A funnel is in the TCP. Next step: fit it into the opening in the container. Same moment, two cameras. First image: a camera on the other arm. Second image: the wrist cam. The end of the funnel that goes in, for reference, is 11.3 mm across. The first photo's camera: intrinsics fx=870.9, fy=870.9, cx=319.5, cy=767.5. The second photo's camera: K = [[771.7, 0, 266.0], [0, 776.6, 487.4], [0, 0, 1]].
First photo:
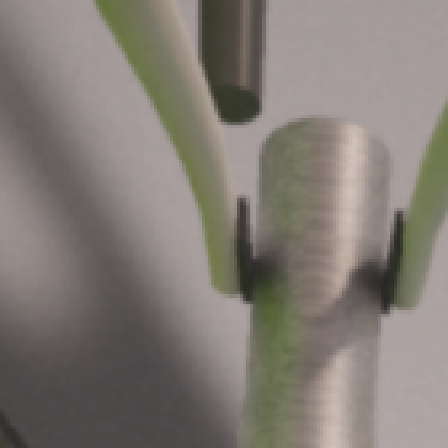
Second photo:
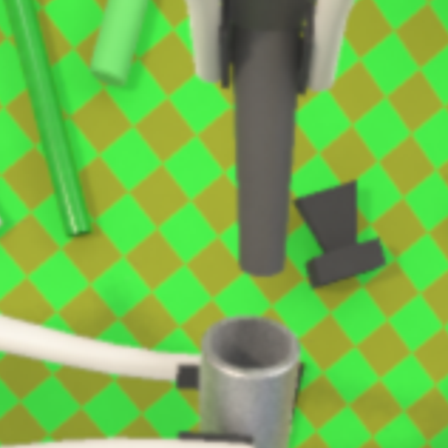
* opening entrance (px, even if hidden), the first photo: (326, 159)
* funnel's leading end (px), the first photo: (231, 105)
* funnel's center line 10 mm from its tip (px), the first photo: (232, 29)
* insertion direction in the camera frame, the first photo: [-0.07, 1.00, 0.07]
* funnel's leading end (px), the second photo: (262, 264)
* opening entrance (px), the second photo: (250, 343)
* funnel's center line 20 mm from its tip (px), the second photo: (264, 160)
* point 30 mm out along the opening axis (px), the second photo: (262, 191)
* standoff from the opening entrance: 7.9 mm
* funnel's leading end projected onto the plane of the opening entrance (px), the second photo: (259, 299)
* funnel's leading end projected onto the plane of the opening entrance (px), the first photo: (228, 162)

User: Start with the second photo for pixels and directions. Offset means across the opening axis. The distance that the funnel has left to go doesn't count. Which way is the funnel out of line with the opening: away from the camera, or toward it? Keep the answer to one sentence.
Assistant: It is out of line away from the camera.

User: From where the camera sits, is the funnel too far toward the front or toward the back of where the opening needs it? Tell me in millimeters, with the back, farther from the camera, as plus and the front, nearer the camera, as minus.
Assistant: +14.3 mm

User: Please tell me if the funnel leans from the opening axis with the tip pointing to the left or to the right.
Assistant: right

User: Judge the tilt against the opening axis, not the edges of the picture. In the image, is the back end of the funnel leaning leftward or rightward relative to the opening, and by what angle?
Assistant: Leftward, 3°

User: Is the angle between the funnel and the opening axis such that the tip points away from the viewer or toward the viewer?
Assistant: toward

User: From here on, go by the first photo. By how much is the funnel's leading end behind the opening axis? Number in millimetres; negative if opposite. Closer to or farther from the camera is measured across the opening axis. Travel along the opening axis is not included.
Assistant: 3.6

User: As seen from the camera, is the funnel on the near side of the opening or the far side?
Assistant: far
